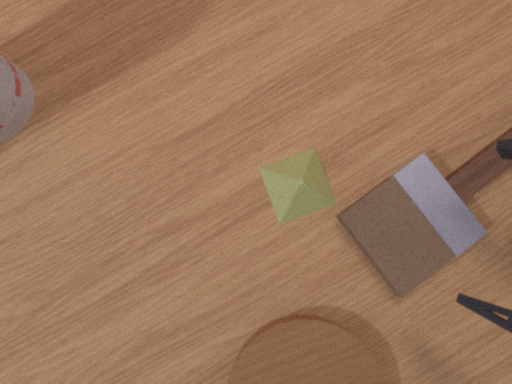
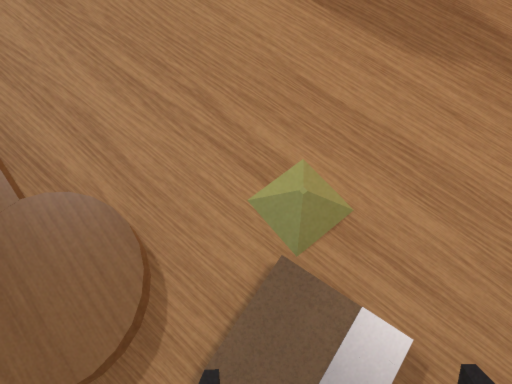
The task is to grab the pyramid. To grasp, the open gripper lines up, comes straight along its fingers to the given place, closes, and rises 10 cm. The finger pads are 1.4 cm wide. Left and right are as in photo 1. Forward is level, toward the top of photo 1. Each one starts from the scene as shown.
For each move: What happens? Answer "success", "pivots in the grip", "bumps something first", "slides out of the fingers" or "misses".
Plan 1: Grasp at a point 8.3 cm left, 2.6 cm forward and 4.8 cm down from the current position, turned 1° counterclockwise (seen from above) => slides out of the fingers
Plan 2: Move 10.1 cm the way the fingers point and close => bumps something first
